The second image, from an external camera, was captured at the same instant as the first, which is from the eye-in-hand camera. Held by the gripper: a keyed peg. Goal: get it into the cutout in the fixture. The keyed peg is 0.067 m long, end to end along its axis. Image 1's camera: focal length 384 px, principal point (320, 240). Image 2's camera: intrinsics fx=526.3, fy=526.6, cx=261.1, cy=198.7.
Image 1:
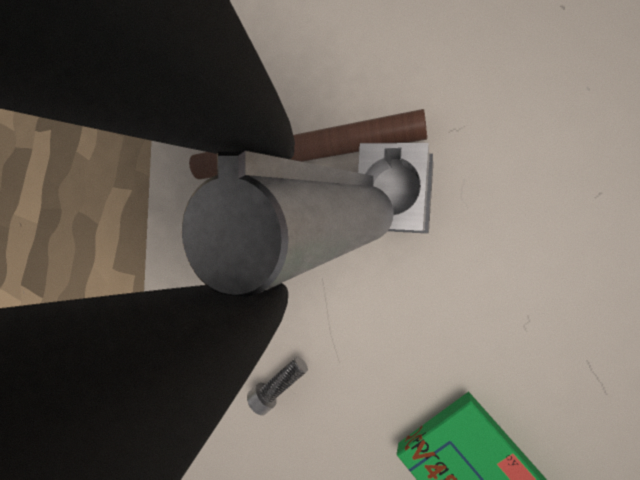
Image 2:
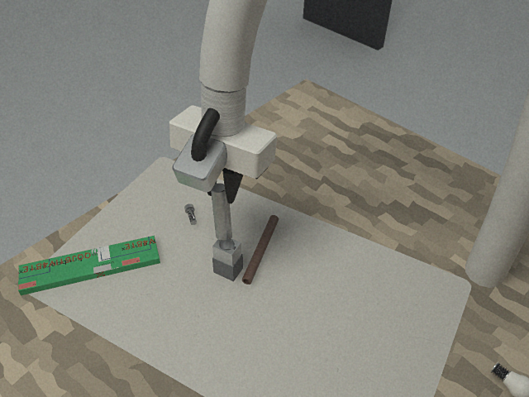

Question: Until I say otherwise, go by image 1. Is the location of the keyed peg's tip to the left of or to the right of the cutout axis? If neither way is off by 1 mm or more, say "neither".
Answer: left
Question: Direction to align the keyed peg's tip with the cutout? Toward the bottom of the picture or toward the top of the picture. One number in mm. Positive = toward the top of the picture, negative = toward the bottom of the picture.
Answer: 8.0
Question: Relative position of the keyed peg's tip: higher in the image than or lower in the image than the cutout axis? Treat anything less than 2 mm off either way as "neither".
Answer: lower
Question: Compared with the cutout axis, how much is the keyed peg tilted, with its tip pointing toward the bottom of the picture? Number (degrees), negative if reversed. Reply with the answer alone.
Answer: -5
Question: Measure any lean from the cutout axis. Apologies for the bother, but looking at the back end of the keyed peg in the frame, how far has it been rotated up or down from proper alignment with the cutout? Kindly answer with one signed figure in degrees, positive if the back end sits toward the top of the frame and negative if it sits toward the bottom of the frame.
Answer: -5°
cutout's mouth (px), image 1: (390, 186)
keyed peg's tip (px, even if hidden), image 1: (365, 213)
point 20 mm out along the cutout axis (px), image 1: (381, 177)
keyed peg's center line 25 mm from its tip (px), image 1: (337, 218)
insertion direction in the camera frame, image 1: [0.29, -0.03, 0.96]
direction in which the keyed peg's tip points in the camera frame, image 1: [0.37, -0.11, 0.92]
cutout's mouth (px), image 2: (226, 244)
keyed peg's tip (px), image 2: (223, 235)
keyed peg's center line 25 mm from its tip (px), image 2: (221, 218)
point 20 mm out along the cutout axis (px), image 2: (226, 232)
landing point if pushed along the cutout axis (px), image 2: (223, 237)
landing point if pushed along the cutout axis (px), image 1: (367, 214)
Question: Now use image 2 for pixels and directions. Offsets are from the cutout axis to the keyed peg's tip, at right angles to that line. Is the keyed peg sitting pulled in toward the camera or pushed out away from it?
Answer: Pushed out away from the camera, 9.9 mm.
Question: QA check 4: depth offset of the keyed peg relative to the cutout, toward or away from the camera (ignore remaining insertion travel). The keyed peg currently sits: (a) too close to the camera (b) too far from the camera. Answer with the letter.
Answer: b
